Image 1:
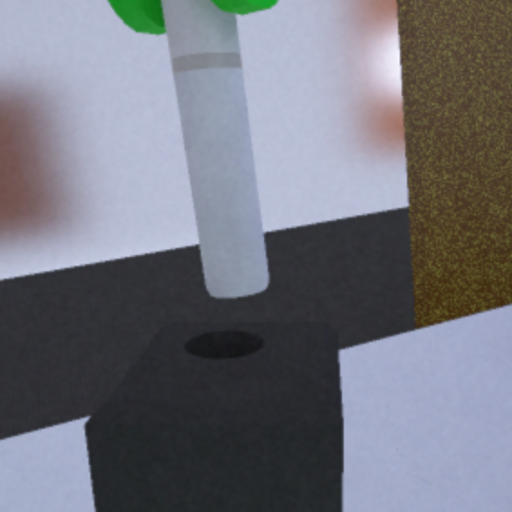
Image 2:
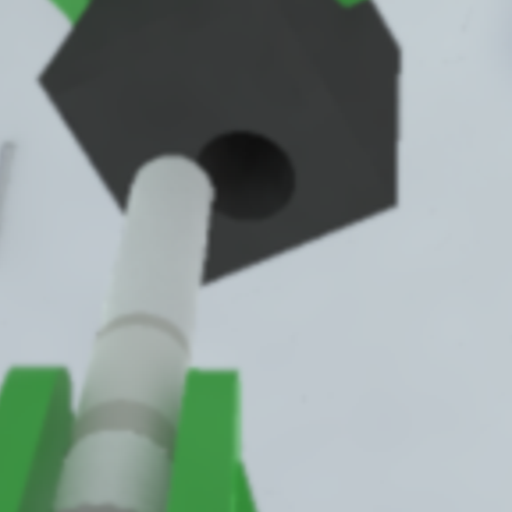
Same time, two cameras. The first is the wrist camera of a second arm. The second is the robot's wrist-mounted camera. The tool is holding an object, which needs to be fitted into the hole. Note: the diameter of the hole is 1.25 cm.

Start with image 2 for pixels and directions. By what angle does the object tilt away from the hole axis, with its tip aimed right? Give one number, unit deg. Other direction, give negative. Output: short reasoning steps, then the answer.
Tip at [173, 188]
30 mm back along its center line: [139, 365]
If it were straight, that would be at [106, 370]
The difference has a component of 30.3 px right
At about 11.37 px/mm, that's 30.3 / 11.37 = 2.7 mm
Its rear end leans asin(2.7 / 30) = 5° that way, so its tip points left
So: -5
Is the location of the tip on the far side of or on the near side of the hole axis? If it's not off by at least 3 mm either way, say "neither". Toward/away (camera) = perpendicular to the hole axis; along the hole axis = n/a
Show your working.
Image 2: tip at [173, 188], hole at [244, 176]
Image 1: tip at [238, 290], hole at [225, 343]
Let g be the gap along the axis, d the offset away from image 2's camera, and s the offset to the right in image 2
s ≈ -7.5 mm
In image 2 it looks 3.3 mm out along the axis: 0.53 g + 0.85 d + 0.04 s = 3.3
In image 1 it looks 7.4 mm out along the axis: 0.94 g + 0.2 d + 0.29 s = 7.4
Solving: g = 10.7 mm, d = -2.4 mm
So: neither
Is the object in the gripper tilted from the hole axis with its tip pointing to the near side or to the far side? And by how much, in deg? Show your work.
Tip at [173, 188]
30 mm back along its center line: [139, 365]
If it were straight, that would be at [106, 370]
The difference has a component of 14.2 px to the near side
At about 9.24 px/mm, that's 14.2 / 9.24 = 1.5 mm
Its rear end leans asin(1.5 / 30) = 3° that way, so its tip points to the far side
So: 3° to the far side
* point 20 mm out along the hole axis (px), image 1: [218, 216]
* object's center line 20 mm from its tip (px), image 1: [218, 143]
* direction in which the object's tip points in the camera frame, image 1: [0.10, 0.96, 0.26]
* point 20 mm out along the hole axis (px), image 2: [218, 276]
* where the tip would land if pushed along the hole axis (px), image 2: [190, 140]
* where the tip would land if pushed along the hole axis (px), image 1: [241, 361]
